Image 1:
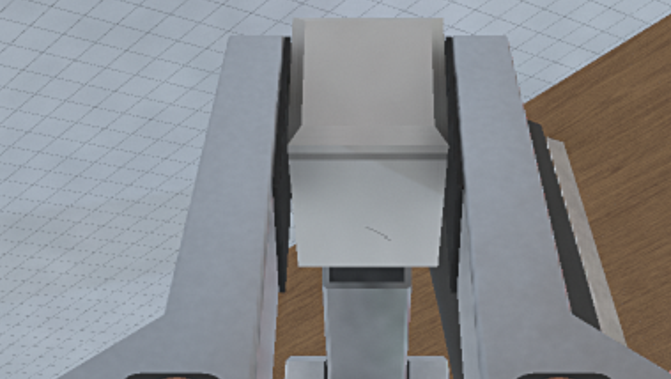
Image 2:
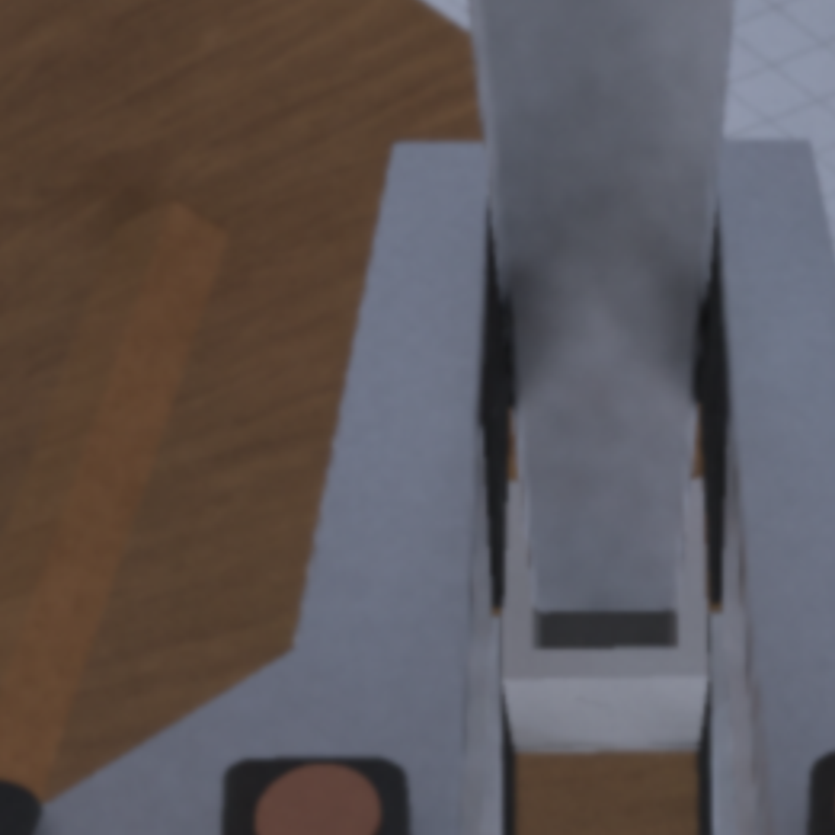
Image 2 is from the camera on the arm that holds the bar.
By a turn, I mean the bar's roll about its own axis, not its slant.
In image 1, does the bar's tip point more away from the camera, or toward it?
toward
